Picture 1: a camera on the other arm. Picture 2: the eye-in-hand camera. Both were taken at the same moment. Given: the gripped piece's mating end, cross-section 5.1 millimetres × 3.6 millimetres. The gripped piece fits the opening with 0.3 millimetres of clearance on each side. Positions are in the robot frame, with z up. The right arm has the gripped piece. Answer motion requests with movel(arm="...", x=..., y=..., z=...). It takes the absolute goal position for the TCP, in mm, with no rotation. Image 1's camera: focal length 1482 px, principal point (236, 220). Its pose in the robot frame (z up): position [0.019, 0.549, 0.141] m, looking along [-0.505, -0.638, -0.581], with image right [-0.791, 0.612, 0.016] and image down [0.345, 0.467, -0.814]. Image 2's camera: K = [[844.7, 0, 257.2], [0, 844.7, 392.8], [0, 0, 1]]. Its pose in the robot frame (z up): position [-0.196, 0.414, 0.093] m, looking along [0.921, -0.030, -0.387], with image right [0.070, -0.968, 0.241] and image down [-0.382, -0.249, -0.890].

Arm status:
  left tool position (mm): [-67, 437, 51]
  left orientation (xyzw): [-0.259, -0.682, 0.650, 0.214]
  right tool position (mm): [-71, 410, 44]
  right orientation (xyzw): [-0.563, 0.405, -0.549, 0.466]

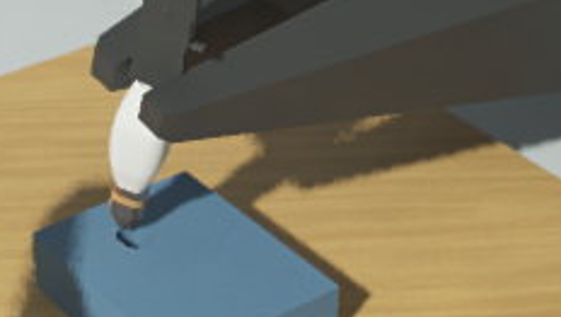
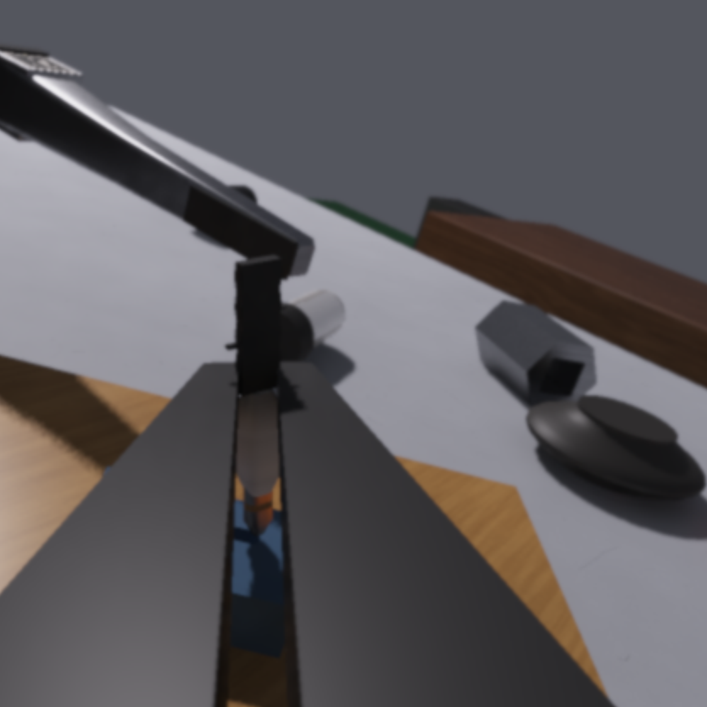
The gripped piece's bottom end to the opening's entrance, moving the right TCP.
movel(arm="right", x=-71, y=412, z=43)
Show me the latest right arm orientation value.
[-0.563, 0.405, -0.549, 0.466]
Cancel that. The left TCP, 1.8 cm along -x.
movel(arm="left", x=-85, y=437, z=51)
